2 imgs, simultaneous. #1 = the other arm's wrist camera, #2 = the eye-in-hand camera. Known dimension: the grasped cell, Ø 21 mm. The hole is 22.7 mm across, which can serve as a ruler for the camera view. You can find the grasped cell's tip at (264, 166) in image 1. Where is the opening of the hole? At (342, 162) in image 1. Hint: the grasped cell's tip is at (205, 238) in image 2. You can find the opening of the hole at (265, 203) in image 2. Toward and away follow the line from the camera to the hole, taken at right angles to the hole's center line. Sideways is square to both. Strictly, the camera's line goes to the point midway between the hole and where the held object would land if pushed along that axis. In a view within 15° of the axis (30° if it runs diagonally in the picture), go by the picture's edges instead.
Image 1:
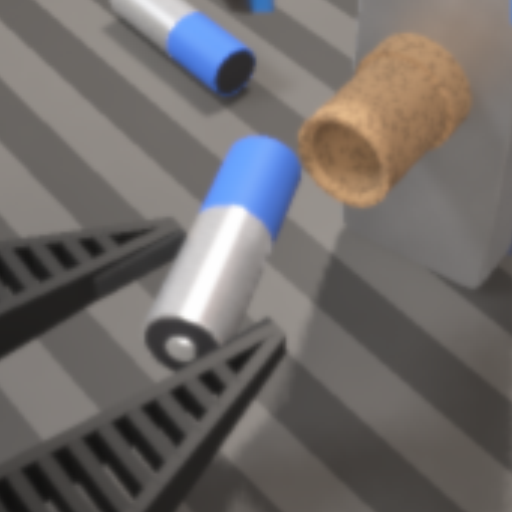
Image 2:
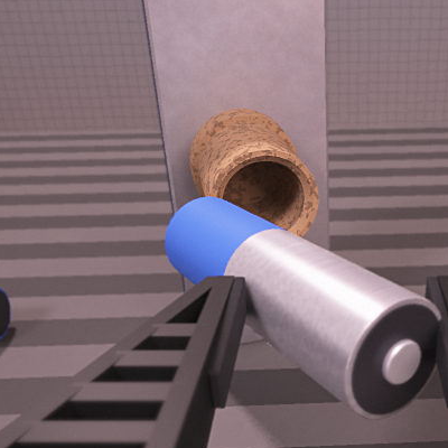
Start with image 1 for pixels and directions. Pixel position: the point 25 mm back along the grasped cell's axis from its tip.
(238, 224)
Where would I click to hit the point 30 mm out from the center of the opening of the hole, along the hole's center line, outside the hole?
(278, 224)
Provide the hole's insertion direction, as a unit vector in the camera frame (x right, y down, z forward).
[0.58, -0.49, 0.65]
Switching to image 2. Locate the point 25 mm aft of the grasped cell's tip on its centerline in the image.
(256, 269)
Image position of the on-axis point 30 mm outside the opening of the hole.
(290, 249)
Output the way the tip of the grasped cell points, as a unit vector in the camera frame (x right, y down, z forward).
[-0.60, -0.30, 0.74]
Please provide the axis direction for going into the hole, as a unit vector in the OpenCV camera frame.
[-0.29, -0.43, 0.86]
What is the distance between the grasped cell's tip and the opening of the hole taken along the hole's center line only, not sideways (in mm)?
11.9 mm
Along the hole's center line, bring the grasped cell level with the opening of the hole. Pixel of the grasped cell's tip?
(201, 220)
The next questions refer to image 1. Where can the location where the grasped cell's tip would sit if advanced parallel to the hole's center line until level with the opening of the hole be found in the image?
(289, 143)
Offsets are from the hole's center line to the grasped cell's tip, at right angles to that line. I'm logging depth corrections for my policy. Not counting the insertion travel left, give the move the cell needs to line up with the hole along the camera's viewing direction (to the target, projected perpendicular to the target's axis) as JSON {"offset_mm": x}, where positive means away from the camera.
{"offset_mm": -11.0}
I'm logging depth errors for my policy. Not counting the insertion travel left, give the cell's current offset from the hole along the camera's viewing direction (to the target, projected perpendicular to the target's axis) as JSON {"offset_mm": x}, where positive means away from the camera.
{"offset_mm": 11.0}
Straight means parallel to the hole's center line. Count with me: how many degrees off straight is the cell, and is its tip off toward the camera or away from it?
13 degrees, away from the camera.
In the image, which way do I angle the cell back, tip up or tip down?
Tip down
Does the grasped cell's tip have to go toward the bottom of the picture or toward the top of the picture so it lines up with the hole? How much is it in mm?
down, 13.7 mm
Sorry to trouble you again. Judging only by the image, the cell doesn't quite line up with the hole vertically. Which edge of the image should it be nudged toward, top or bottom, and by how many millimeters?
Bottom, 13.7 mm
